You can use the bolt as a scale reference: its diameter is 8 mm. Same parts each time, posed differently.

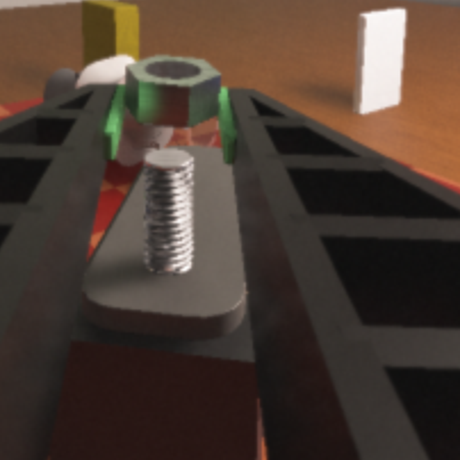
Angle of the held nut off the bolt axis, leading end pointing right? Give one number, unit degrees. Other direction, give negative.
-2
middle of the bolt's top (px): (168, 157)

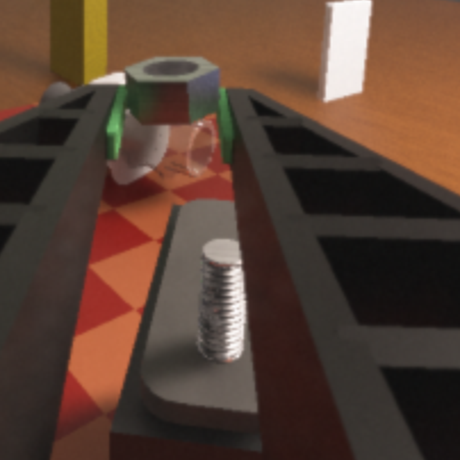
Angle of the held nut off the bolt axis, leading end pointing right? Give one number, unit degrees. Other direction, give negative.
5
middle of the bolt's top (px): (225, 250)

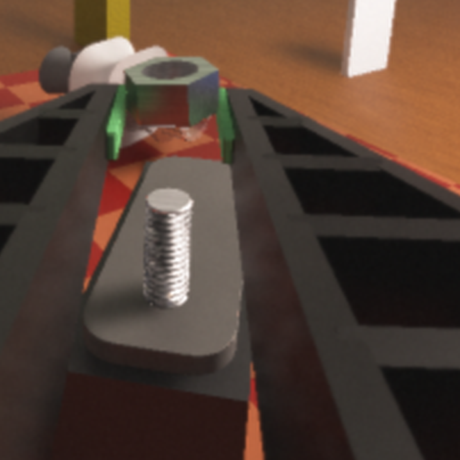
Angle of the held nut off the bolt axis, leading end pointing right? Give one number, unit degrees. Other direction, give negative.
6
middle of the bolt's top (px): (169, 199)

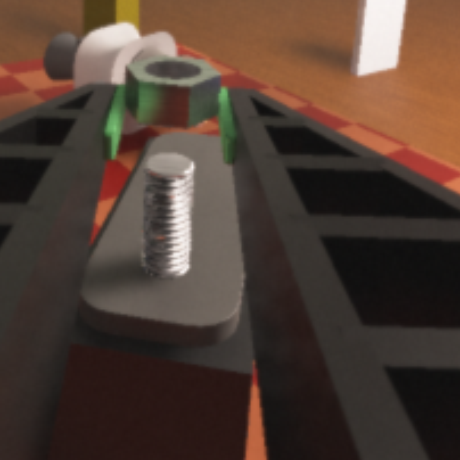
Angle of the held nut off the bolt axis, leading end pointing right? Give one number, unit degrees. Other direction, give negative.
0
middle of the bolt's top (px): (169, 163)

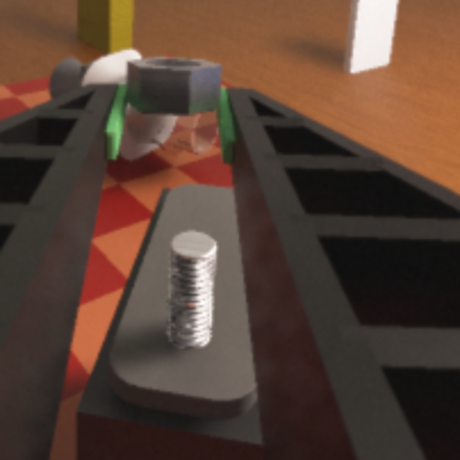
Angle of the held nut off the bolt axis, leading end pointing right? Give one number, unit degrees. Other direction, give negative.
1
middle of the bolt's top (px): (193, 243)

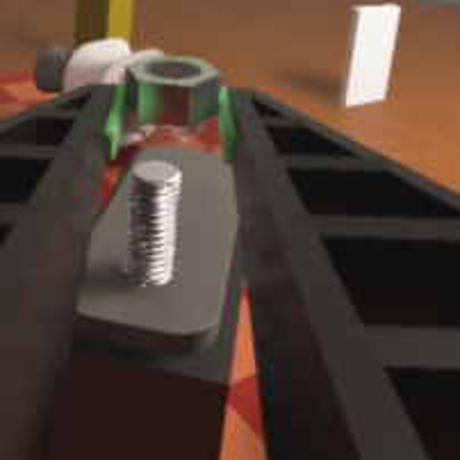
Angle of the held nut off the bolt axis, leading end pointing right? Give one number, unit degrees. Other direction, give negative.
3
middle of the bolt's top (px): (156, 170)
